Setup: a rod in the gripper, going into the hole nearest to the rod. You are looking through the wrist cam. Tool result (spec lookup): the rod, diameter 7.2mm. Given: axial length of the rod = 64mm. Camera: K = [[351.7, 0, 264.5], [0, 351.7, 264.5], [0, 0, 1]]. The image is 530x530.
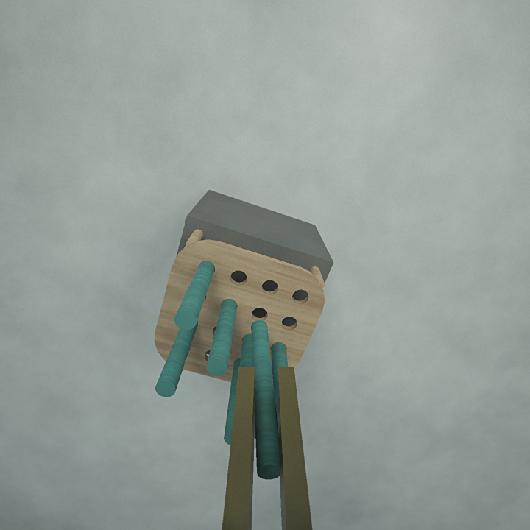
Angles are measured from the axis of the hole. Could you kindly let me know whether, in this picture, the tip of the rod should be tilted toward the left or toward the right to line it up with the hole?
The tip should be tilted toward the right.
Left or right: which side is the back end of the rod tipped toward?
Right
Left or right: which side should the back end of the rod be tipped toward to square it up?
Left
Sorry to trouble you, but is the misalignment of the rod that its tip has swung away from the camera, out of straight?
No
